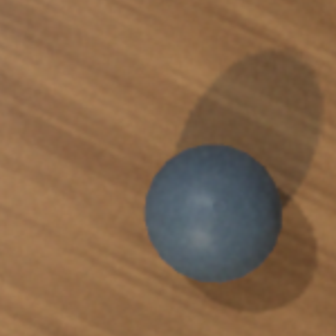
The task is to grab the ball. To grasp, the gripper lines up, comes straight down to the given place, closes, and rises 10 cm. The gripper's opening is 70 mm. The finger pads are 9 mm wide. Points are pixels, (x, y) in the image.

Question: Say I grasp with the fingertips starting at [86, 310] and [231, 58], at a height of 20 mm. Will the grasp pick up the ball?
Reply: No
